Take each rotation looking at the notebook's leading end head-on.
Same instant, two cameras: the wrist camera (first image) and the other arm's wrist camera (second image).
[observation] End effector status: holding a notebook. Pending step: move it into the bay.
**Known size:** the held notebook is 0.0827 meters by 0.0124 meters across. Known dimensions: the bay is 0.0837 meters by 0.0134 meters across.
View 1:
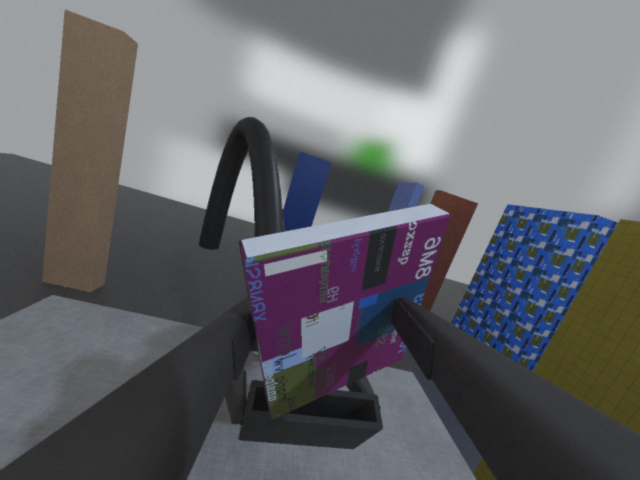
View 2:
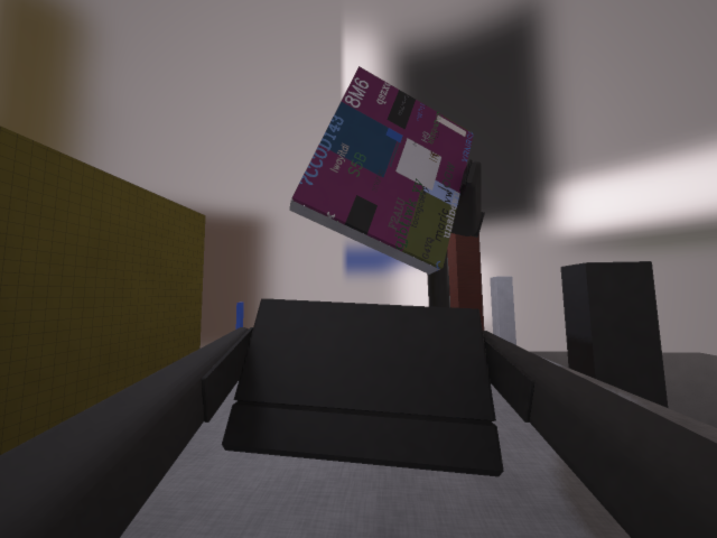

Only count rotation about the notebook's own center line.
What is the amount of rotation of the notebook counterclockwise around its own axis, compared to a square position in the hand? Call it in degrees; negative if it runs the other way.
-23
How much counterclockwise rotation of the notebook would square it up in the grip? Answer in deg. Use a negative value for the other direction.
23
